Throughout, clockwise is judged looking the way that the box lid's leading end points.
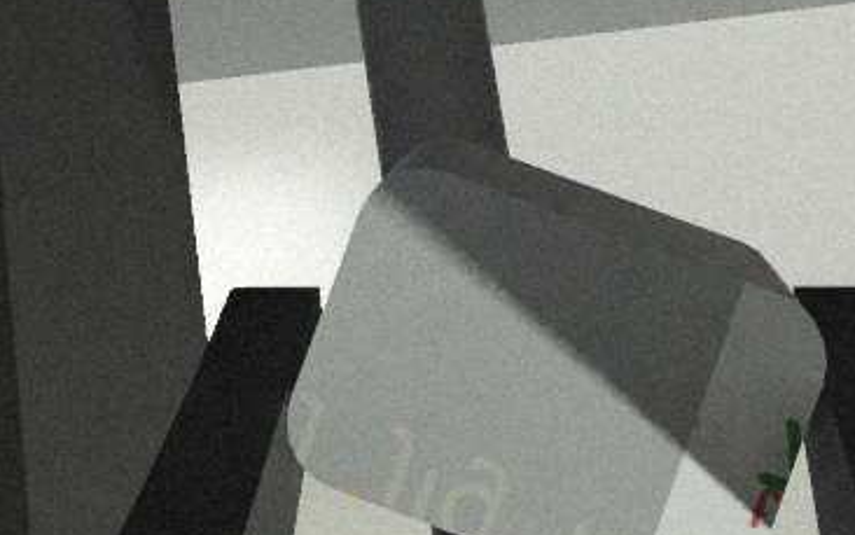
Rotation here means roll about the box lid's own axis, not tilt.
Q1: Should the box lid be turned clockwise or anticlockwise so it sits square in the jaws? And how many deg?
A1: 20 degrees anticlockwise
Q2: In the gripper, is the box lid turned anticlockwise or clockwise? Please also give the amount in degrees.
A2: 20 degrees clockwise
